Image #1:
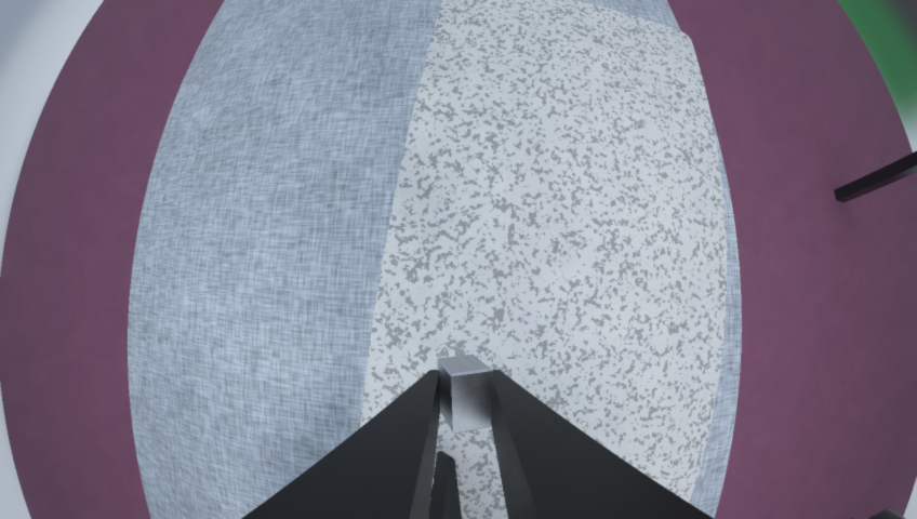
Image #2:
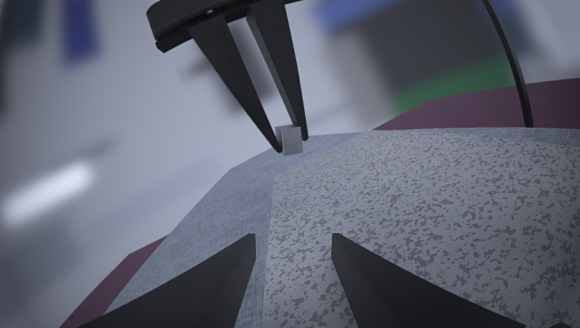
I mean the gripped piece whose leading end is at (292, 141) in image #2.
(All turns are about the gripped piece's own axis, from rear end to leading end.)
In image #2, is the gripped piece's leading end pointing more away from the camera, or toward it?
toward

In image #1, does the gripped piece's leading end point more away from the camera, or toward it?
away

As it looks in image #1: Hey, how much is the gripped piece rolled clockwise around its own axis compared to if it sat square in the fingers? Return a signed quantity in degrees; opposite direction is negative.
-17
